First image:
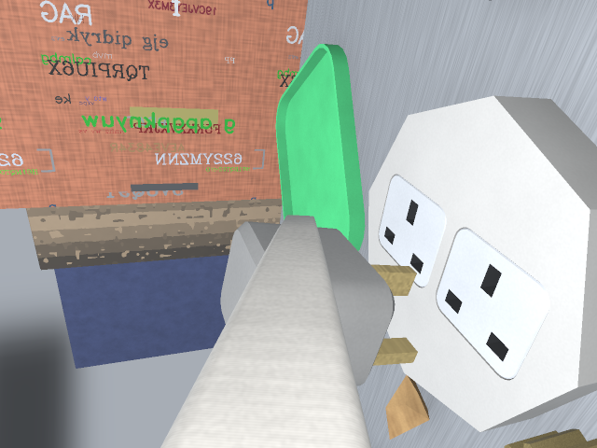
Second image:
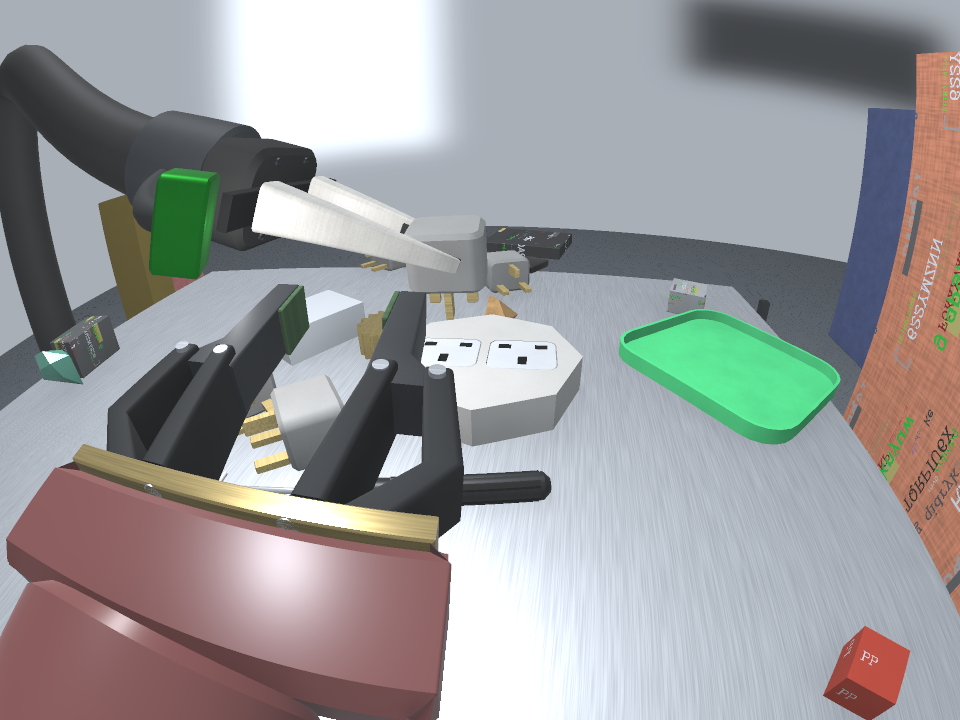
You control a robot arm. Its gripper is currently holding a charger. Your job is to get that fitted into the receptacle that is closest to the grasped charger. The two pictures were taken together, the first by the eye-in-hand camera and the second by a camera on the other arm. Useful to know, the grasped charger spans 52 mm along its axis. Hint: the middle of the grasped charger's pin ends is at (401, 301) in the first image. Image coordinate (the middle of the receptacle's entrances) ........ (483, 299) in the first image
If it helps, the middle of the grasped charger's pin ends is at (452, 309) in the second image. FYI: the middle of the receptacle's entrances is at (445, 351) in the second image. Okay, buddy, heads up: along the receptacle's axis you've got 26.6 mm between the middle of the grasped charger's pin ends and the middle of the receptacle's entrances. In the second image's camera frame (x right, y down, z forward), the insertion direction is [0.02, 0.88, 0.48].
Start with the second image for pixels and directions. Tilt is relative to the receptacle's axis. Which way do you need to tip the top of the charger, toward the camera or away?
away
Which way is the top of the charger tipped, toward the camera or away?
toward
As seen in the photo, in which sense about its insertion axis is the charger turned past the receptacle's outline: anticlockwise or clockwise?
anticlockwise
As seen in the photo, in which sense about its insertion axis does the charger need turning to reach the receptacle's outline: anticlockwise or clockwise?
clockwise
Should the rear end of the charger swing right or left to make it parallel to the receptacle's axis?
right
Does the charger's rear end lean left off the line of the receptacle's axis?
yes
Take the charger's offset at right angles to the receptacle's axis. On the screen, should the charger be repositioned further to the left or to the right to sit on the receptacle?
It should be repositioned further to the left.
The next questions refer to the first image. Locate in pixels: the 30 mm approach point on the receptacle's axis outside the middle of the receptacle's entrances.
(401, 311)
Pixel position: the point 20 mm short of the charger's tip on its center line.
(345, 301)
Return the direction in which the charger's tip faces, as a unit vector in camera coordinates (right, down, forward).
[0.91, 0.08, 0.41]
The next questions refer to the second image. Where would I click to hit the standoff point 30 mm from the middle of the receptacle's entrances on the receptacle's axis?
(442, 304)
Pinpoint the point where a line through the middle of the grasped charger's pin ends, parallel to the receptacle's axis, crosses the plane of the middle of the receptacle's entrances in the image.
(454, 350)
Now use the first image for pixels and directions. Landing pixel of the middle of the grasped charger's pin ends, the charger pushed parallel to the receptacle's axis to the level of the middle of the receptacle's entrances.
(471, 292)
